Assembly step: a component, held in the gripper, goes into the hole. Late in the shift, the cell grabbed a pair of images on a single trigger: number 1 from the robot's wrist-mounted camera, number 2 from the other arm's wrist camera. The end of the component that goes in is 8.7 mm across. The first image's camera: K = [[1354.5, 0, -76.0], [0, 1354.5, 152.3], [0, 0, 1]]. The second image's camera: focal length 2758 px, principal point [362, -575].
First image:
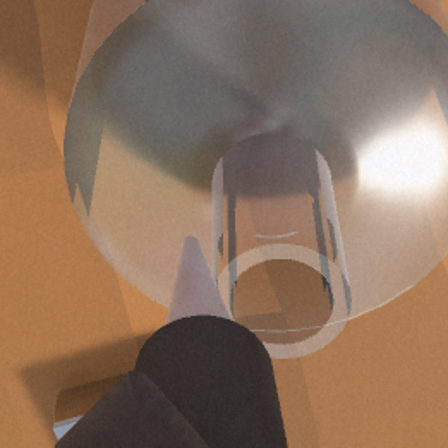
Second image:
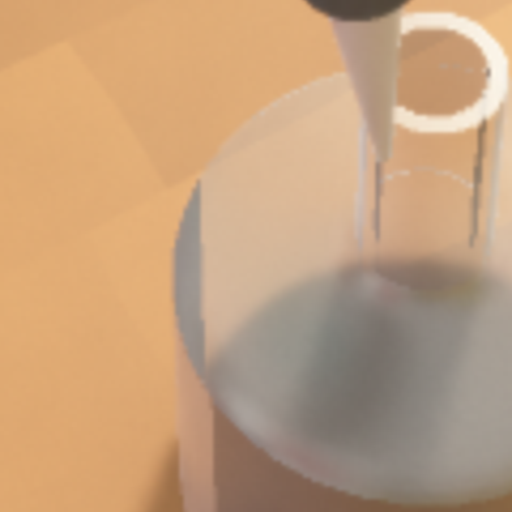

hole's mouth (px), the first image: [281, 302]
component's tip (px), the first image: [190, 242]
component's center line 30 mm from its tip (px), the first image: [203, 375]
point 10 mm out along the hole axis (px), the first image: [285, 350]
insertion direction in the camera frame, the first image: [0.19, -0.44, 0.88]
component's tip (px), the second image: [383, 155]
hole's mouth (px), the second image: [435, 71]
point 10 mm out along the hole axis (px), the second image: [438, 13]
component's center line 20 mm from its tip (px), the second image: [368, 34]
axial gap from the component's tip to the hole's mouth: 3.3 mm
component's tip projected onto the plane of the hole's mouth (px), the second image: [383, 174]
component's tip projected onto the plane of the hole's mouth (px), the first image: [191, 228]
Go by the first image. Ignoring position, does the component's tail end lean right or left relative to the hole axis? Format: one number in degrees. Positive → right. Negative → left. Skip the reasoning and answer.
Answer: 3
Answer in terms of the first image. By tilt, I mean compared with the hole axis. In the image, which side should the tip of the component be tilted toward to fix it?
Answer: Right
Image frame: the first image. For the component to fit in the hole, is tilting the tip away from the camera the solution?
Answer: No
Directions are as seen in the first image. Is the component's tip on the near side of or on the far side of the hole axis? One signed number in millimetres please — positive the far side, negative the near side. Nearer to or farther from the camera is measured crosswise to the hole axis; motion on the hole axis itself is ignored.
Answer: -10.2
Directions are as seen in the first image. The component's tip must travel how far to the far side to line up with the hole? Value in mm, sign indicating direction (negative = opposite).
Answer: 10.2
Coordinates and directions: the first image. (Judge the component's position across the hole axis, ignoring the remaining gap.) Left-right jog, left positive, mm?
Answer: -10.1 mm
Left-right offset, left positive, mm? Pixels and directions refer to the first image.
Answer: 10.1 mm
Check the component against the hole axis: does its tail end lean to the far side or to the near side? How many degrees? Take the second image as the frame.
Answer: far side, 1°
